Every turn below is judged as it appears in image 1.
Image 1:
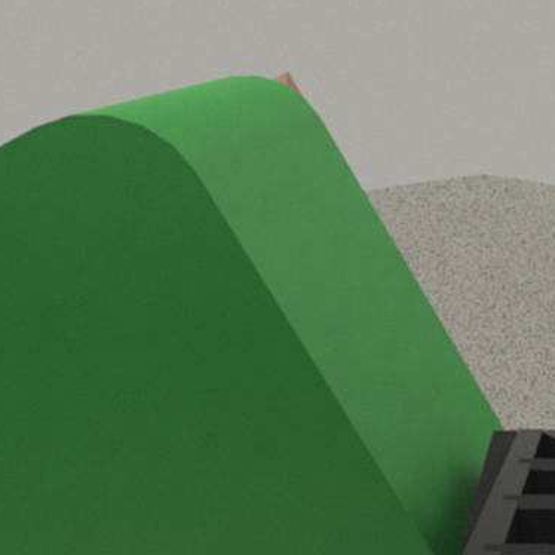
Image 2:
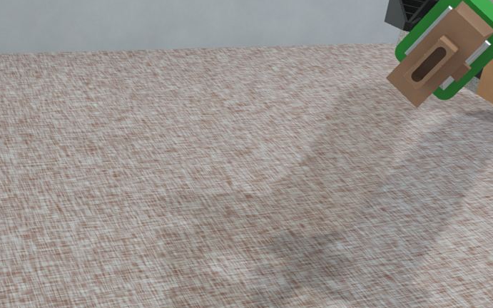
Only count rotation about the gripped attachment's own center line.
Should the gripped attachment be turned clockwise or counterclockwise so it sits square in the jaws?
Clockwise
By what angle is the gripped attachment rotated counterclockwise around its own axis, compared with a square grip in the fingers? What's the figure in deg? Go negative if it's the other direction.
+29.3
